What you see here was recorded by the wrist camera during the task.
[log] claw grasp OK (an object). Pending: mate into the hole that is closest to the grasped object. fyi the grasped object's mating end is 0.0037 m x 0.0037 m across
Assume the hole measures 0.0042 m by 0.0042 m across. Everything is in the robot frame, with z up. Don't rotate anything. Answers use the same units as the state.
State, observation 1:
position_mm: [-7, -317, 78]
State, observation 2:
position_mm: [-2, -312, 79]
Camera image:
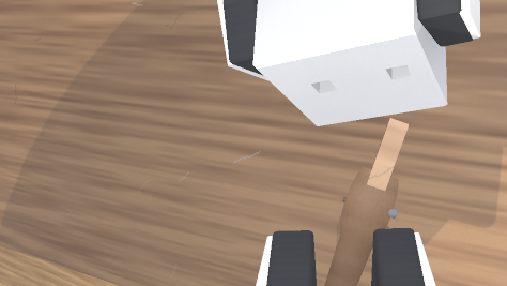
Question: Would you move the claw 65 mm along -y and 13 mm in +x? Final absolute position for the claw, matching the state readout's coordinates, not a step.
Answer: [11, -377, 79]
